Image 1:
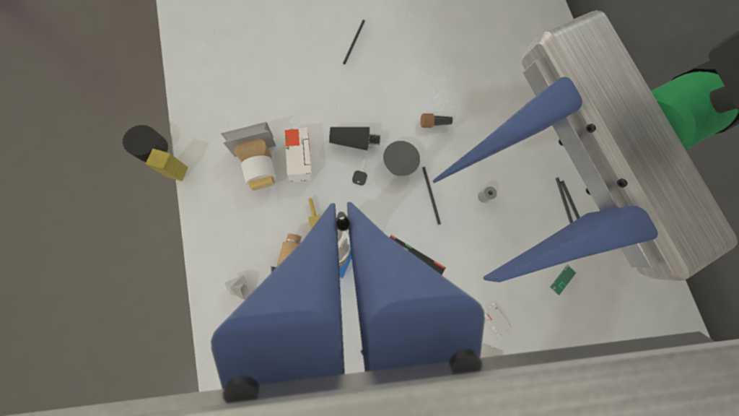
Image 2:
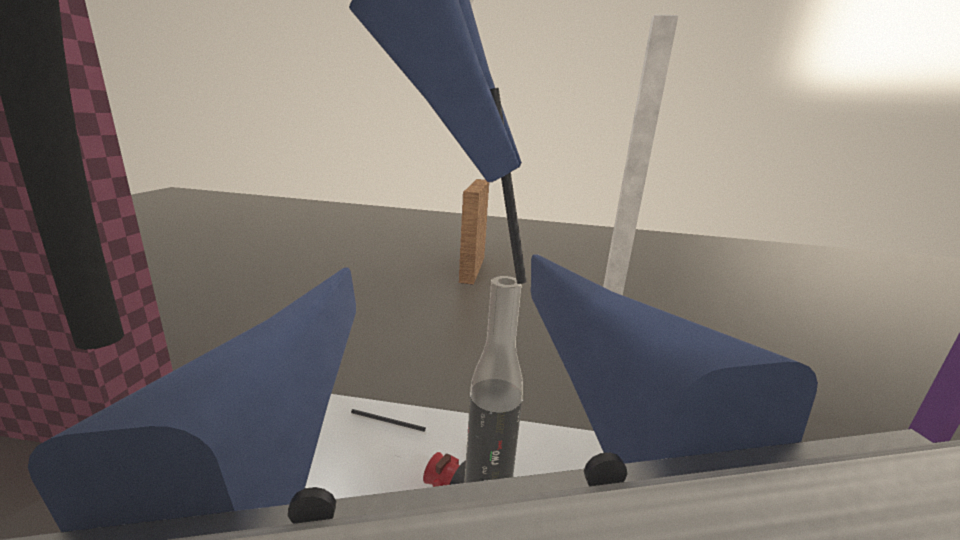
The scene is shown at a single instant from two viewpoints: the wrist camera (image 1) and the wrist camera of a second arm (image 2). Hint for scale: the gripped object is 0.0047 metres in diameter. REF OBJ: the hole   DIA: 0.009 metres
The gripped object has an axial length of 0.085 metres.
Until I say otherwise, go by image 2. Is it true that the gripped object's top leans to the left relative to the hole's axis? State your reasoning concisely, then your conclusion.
Leading end at [521, 282]
50 mm back along its center line: [505, 175]
If it were straight, that would be at [532, 174]
The difference has a component of 26.9 px to the left
At about 2.31 px/mm, that's 26.9 / 2.31 = 11.6 mm
Its top leans asin(11.6 / 50) = 13° that way, so its leading end points to the right
Answer: yes

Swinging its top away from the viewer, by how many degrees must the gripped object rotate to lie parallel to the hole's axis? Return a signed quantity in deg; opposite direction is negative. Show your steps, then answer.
If it were straight, the gripped object would be seen about 68° from end-on
It's seen about 71° from end-on
Its top leans 71 - 68 = 3° away from the viewer, so its leading end points toward the viewer
Answer: -3

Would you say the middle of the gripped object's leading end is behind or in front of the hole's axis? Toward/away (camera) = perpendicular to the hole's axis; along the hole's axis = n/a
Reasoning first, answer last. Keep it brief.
Leading end at [521, 282], hole at [506, 281]
Gap along the axis ≈ 3.9 mm
Pushed straight in, it lands at [520, 289]
Its miss has a component of 6.9 px toward the viewer
Scale that way ≈ 0.78 px/mm
Offset = 6.9 / 0.78 = 8.8 mm
Answer: in front

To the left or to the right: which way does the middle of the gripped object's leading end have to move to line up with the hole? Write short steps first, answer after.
Leading end at [521, 282], hole at [506, 281]
Gap along the axis ≈ 3.9 mm
Pushed straight in, it lands at [520, 289]
Its miss has a component of 15.2 px to the right
Scale that way ≈ 2.07 px/mm
Offset = 15.2 / 2.07 = 7.3 mm
Answer: left
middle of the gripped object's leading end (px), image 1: [341, 215]
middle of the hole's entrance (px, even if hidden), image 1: [329, 232]
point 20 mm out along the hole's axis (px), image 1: [328, 226]
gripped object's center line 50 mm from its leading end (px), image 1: [342, 219]
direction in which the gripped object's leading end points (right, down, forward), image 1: [-0.10, -0.01, 1.00]
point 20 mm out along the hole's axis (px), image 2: [509, 242]
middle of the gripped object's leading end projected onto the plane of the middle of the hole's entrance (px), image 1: [341, 216]

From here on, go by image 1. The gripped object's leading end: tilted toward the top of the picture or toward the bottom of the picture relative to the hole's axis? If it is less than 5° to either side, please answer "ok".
up

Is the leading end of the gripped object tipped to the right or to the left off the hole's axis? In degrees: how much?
0°

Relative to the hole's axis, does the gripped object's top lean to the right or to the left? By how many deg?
0°
